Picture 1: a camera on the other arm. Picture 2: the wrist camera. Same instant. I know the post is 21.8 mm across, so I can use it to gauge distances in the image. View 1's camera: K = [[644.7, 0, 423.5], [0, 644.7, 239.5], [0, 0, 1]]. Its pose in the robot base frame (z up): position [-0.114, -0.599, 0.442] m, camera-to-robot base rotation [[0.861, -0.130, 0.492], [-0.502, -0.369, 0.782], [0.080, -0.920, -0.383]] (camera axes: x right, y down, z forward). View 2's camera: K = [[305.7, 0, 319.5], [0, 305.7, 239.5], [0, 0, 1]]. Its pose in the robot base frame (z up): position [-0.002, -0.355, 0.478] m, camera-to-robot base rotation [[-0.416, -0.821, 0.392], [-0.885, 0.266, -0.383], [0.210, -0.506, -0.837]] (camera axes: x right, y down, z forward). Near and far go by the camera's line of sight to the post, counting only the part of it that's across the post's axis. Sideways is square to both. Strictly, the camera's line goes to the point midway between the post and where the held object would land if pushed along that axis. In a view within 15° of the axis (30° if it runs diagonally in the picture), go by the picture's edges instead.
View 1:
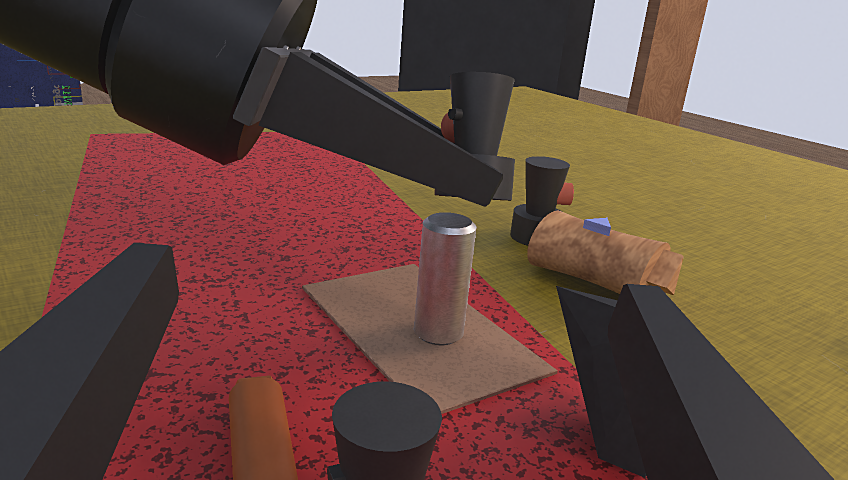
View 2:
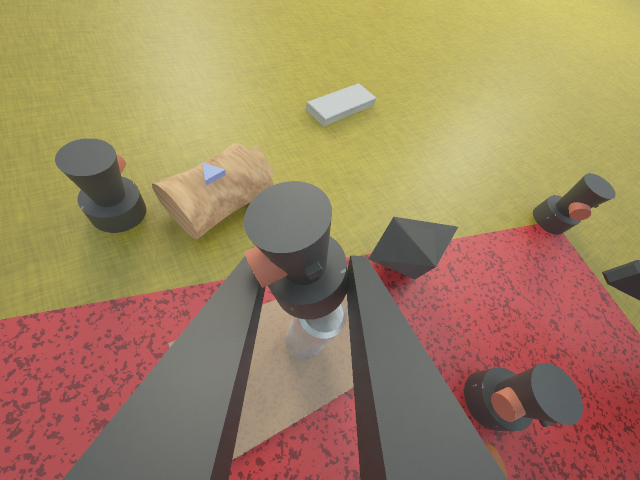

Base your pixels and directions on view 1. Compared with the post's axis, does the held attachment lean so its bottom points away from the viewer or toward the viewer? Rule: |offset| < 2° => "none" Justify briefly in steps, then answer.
If it were straight, the held attachment would be seen about 72° from end-on
It's seen about 90° from end-on
Its upper end leans 90 - 72 = 18° away from the viewer, so its bottom points toward the viewer
Final answer: Toward

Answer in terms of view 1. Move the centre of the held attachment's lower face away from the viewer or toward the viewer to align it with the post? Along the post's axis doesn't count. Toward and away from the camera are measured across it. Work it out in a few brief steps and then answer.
View 1: bottom at (472, 198), post at (450, 220)
View 2: bottom at (310, 283), post at (323, 311)
Let g be the gap along the axis, d the offset away from view 1's camera, and s the offset to the right in view 1
s ≈ 8.2 mm
In view 1 it looks 9.9 mm out along the axis: 0.94 g + 0.35 d - 0.01 s = 9.9
In view 2 it looks -11.4 mm across the axis (right is positive): -0.91 d - 0.41 s = -11.4
Solving: g = 7.3 mm, d = 8.8 mm
Final answer: Toward

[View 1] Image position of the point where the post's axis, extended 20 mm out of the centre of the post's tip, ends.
(454, 172)

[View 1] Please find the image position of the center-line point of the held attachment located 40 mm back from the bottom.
(480, 99)

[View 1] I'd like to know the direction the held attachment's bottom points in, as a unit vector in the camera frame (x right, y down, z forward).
[-0.07, 1.00, 0.06]

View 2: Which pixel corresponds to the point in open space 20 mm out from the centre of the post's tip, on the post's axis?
(335, 295)

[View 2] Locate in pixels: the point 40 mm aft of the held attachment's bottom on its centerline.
(293, 230)

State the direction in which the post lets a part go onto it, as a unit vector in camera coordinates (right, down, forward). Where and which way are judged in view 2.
[-0.21, 0.51, 0.84]

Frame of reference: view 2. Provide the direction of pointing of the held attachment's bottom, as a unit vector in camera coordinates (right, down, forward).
[0.12, 0.54, 0.84]

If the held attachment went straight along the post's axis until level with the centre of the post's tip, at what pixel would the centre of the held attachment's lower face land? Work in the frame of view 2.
(307, 289)

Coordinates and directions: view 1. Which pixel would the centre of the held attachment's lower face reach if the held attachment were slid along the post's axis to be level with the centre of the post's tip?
(470, 214)
